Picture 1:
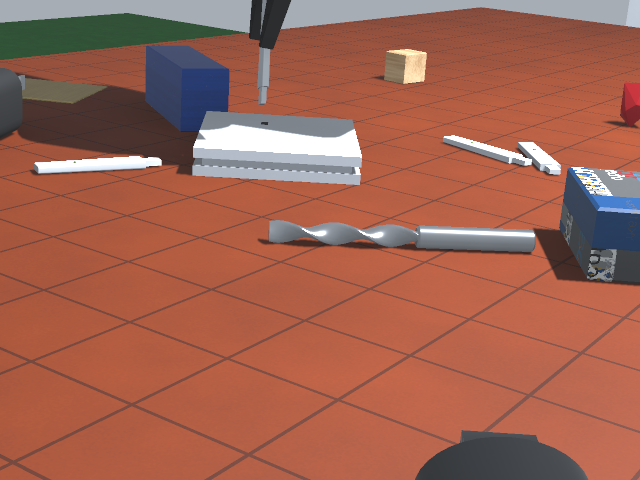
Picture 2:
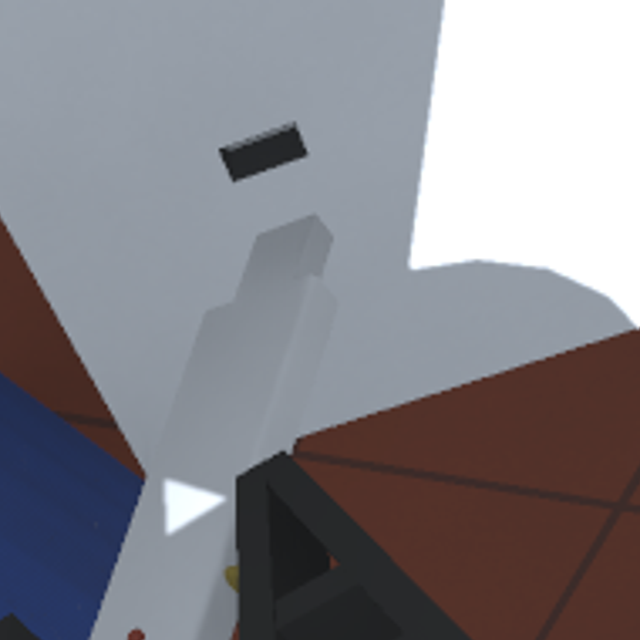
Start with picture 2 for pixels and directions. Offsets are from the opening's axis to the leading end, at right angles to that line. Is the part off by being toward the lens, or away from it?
Away from the lens, 1.3 mm.

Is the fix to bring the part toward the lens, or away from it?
Toward the lens, 1.3 mm.

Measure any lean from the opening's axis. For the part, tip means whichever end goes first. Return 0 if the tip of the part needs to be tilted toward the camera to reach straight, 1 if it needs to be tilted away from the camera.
1

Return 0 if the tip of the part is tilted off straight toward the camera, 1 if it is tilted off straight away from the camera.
0

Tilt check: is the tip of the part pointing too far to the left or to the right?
right

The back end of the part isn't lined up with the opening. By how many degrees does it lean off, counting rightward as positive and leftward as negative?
-20°

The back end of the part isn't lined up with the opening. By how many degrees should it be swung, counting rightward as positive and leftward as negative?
+20°

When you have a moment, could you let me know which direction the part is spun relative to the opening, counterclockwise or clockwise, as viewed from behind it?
Counterclockwise

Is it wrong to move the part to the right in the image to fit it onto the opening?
Yes

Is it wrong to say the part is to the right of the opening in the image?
No
